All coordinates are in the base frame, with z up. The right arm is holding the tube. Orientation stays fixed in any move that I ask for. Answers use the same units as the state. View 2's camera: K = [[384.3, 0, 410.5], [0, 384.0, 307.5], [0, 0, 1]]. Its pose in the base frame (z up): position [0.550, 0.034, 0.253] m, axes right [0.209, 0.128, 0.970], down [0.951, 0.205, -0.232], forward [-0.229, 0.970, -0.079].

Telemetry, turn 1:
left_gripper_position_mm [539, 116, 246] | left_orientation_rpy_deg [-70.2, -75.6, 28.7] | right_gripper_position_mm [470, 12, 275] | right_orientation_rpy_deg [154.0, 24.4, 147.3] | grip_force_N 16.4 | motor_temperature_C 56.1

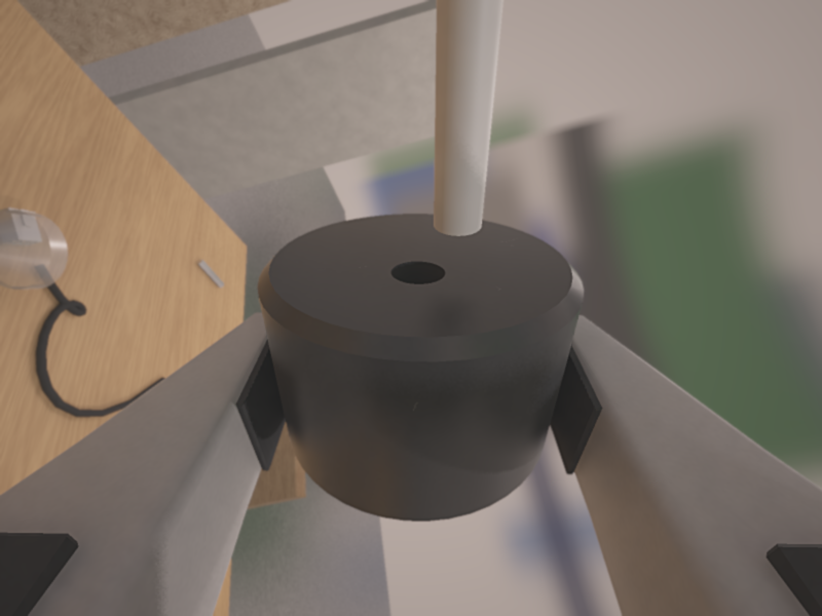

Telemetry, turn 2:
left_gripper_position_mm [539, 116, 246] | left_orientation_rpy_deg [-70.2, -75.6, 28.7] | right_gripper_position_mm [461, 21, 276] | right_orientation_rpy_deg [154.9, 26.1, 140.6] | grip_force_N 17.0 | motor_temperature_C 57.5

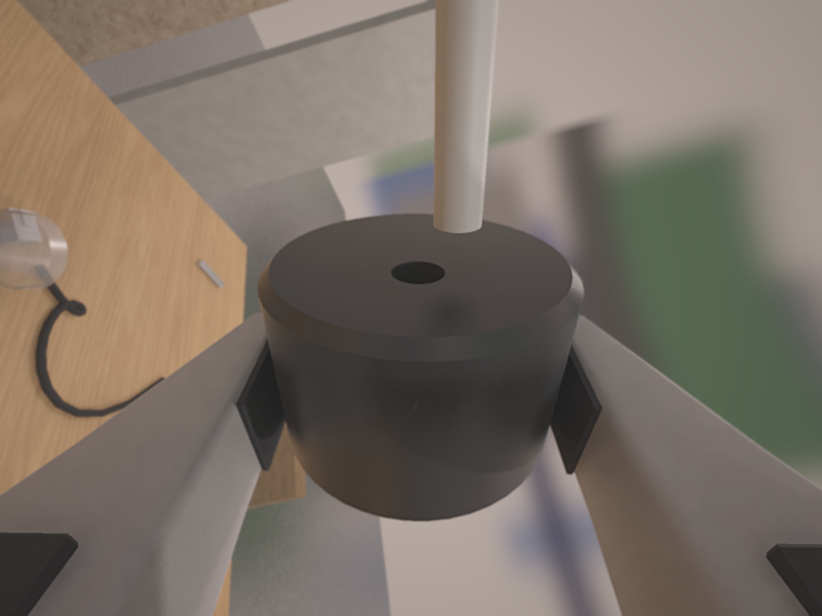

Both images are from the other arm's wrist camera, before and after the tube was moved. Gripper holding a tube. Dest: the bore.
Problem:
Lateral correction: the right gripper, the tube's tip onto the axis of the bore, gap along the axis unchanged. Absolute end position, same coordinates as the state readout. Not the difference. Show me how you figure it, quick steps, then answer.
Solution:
Now at [461, 21, 276]
Move by [-1, -1, -6]
x: 461 - 1 = 460
y: 21 - 1 = 20
z: 276 - 6 = 270
So: [460, 20, 270]
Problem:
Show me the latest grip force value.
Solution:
17.0 N
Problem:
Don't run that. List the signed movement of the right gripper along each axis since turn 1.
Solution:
[-9, 9, 1]
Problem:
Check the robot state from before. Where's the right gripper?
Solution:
[461, 21, 276]
